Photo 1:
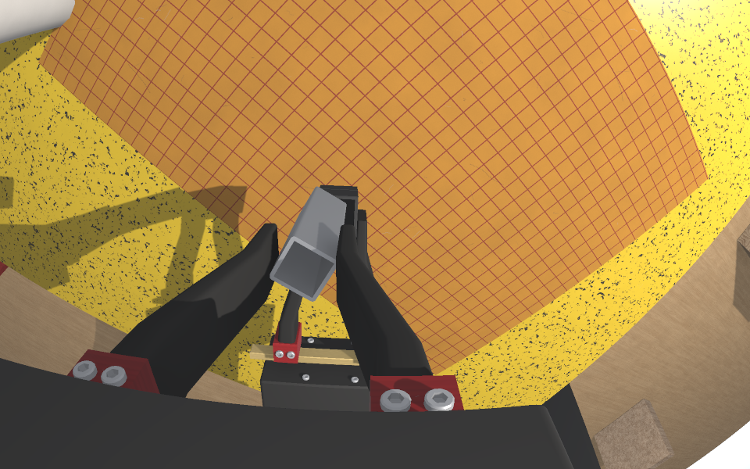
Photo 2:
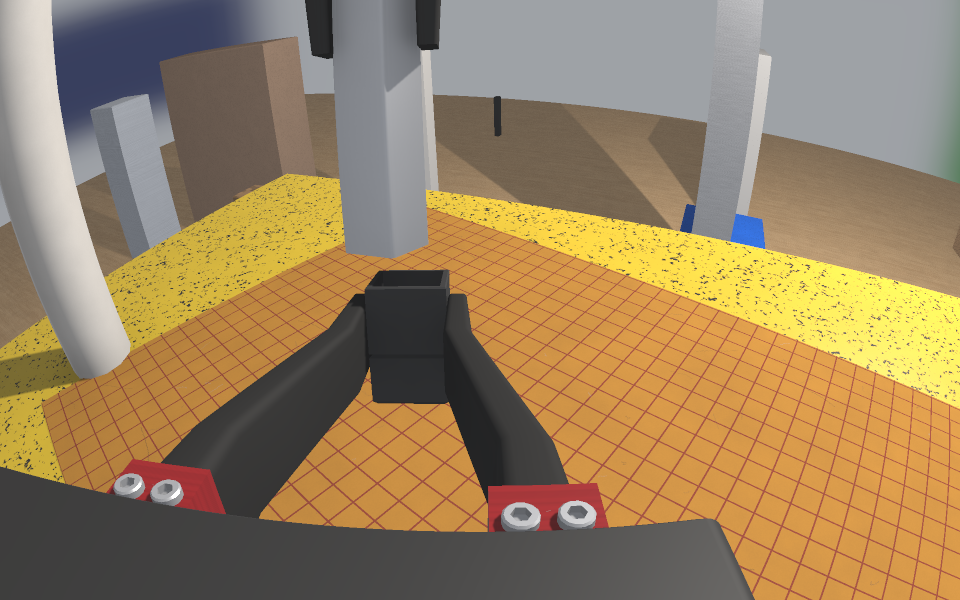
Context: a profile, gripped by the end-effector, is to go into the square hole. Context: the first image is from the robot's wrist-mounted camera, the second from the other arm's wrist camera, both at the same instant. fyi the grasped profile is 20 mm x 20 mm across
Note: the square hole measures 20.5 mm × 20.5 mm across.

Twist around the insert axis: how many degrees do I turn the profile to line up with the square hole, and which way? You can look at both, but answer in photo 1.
29°, counterclockwise

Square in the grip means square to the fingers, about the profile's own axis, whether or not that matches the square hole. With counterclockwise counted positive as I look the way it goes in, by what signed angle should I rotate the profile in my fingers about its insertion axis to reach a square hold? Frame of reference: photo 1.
31°

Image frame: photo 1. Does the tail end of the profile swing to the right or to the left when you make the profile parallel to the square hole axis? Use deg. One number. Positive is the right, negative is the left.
2

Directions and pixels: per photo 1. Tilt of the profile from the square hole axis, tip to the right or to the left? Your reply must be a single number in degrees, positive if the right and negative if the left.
2

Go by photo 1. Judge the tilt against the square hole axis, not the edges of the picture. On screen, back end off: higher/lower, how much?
Lower, 4°

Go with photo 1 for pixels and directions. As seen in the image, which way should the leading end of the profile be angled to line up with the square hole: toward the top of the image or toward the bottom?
bottom

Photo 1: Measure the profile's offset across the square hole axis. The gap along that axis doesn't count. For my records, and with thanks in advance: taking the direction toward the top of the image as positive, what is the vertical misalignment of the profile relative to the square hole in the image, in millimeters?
+5.9 mm

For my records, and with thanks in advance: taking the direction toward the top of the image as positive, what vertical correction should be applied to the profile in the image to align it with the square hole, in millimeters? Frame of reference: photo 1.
-5.9 mm
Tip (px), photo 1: (322, 209)
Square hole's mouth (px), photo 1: (336, 216)
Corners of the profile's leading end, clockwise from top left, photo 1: (316, 185), (347, 204), (329, 233), (298, 215)
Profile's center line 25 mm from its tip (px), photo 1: (318, 223)
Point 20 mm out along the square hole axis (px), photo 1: (335, 224)
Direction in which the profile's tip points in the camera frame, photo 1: [-0.03, -0.33, 0.94]
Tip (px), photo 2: (387, 248)
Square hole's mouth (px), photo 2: (409, 278)
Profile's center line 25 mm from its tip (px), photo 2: (382, 170)
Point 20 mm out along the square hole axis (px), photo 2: (407, 214)
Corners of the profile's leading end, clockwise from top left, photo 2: (343, 252), (382, 239), (430, 243), (393, 258)
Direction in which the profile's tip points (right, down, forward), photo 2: [0.03, 0.94, 0.34]
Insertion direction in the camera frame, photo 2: [0.00, 0.96, 0.27]
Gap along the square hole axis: 8.7 mm
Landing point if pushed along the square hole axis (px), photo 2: (388, 274)
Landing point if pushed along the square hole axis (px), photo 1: (323, 206)

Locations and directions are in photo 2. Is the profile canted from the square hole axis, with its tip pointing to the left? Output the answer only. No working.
No

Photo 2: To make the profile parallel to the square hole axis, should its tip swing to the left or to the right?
Left

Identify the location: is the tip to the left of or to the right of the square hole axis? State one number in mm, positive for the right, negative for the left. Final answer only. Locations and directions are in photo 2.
-6.7

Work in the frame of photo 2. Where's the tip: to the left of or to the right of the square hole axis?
Left
